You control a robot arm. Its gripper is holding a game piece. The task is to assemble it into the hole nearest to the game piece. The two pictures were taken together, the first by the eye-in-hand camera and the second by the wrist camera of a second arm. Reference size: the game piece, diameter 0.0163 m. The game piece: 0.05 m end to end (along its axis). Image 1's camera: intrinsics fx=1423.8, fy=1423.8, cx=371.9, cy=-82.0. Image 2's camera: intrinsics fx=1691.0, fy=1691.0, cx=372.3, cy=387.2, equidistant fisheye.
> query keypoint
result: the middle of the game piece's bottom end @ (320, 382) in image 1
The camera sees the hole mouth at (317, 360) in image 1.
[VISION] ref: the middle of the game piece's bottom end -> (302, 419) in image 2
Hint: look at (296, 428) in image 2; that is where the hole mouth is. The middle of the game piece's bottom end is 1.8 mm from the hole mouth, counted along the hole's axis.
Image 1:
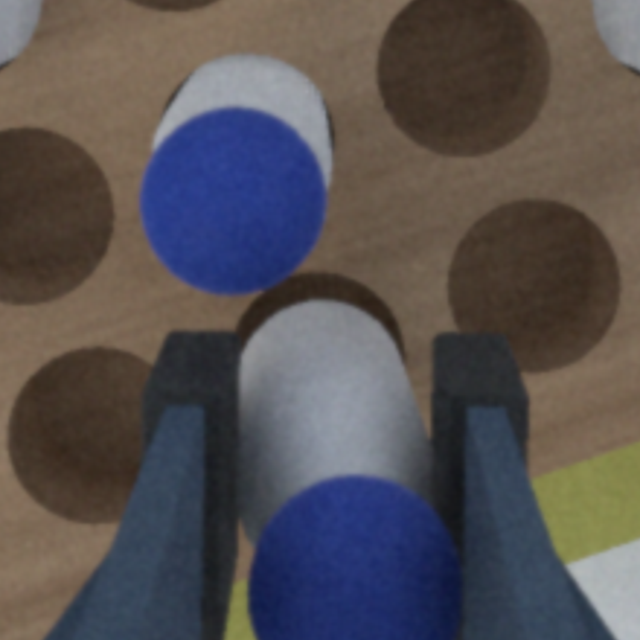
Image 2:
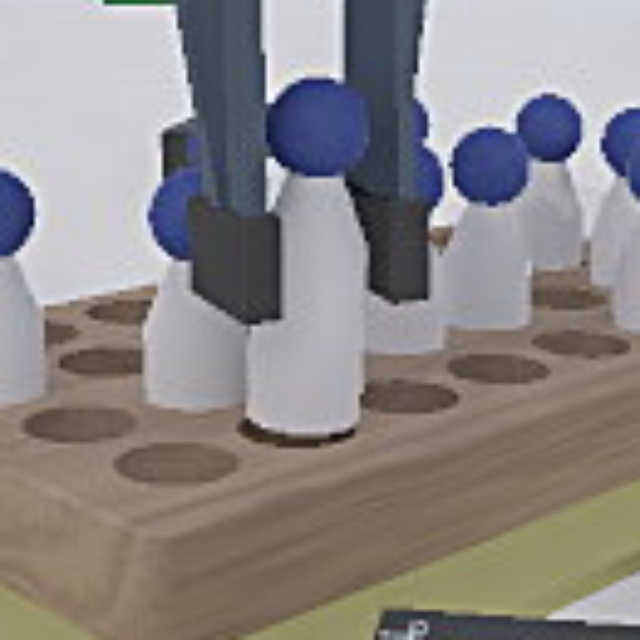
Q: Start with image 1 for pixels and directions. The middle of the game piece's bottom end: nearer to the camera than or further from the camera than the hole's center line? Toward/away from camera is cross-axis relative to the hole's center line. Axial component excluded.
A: further

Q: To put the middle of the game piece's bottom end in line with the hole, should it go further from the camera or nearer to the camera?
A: nearer

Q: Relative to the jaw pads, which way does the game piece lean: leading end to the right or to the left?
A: left
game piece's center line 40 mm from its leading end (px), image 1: (352, 573)
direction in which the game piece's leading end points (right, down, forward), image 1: [-0.09, 0.00, 1.00]
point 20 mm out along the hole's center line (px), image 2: (298, 295)
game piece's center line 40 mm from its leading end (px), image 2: (316, 144)
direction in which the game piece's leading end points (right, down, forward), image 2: [-0.06, 0.96, 0.28]
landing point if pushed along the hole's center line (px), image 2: (302, 431)
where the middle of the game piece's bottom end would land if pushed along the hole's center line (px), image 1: (319, 376)
